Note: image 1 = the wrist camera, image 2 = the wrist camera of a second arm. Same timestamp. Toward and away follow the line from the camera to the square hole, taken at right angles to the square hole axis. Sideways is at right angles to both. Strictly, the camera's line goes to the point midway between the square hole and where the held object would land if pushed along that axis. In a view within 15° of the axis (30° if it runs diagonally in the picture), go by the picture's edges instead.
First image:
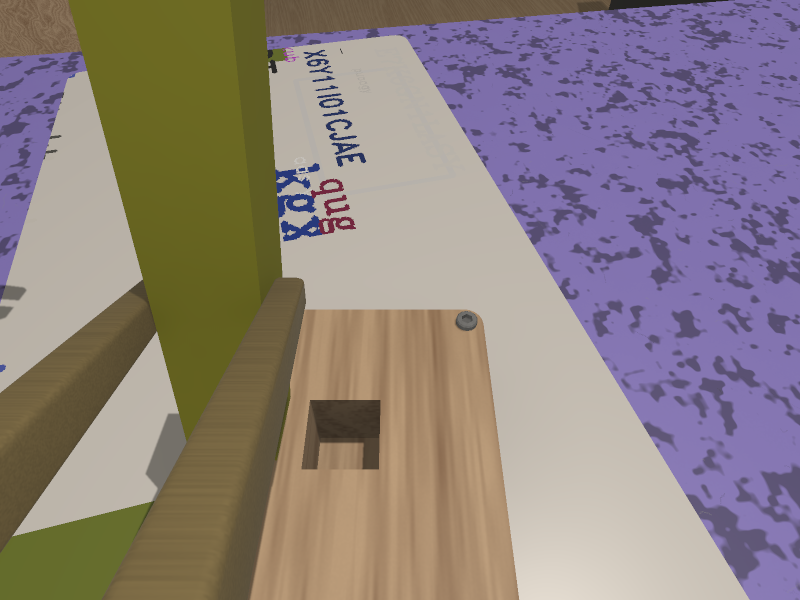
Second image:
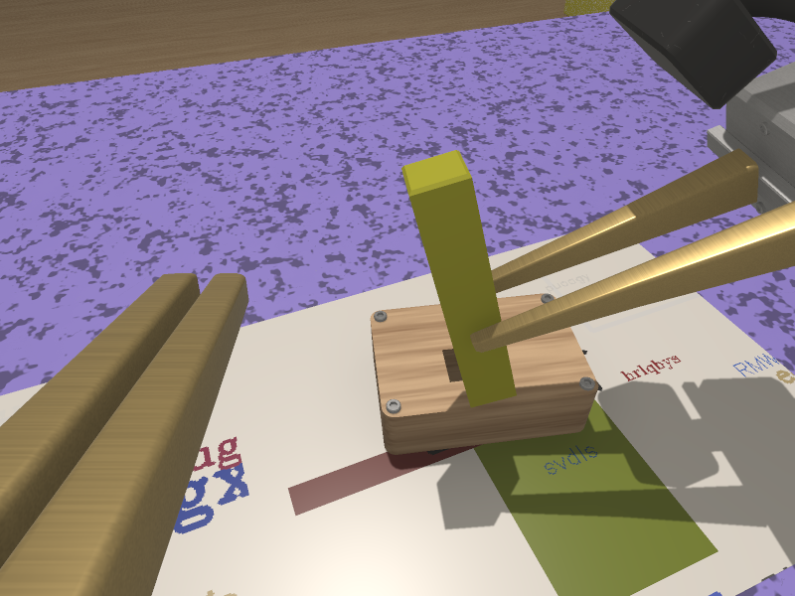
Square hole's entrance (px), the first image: [342, 433]
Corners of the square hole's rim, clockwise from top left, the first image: [310, 399], [380, 399], [378, 469], [301, 469]
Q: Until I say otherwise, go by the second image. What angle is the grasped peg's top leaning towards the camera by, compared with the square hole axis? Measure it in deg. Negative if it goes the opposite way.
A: 0
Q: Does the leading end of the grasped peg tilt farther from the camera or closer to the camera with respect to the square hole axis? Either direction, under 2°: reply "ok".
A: ok
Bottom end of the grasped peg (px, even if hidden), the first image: [244, 427]
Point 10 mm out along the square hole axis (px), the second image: [467, 349]
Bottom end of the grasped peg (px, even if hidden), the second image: [488, 386]
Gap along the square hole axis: 11.8 mm
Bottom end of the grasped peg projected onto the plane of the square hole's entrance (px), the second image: [486, 402]
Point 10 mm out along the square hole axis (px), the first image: [339, 416]
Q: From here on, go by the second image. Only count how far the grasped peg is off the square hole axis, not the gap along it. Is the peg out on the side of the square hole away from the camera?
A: No
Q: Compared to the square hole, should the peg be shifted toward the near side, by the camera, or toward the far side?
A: Toward the far side, 21.4 mm.
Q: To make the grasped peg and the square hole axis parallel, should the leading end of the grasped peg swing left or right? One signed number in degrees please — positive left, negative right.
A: 14
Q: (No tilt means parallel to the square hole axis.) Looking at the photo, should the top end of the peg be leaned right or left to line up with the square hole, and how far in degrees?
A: Right, 14°
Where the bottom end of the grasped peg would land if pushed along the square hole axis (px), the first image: [254, 446]
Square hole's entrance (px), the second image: [466, 363]
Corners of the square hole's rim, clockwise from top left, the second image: [442, 350], [482, 345], [492, 377], [449, 382]
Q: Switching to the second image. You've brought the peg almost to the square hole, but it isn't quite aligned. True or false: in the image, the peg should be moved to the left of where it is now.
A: True
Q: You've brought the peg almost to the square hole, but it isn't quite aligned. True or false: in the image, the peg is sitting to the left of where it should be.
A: False
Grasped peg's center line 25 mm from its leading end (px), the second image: [478, 347]
